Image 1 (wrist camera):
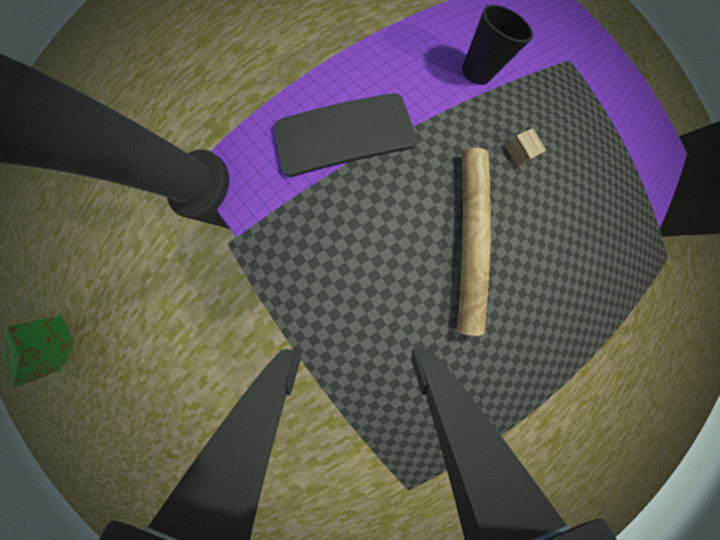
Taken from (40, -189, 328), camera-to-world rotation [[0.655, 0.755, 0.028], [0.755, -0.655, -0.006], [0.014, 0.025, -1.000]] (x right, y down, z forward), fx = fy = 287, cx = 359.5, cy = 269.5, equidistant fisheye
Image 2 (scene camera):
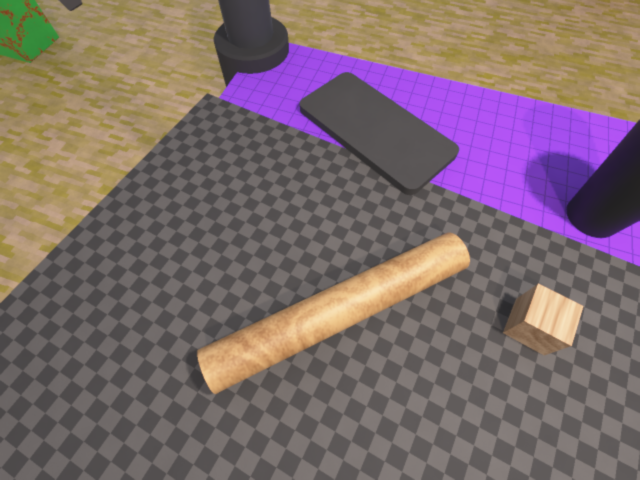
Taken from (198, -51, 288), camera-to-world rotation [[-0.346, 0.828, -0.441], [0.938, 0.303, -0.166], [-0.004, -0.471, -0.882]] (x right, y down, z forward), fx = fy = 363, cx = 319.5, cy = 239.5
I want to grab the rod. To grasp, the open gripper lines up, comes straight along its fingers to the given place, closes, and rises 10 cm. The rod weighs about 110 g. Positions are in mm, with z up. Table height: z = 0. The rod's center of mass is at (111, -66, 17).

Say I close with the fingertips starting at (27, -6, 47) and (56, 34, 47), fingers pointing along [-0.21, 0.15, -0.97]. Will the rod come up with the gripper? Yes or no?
No
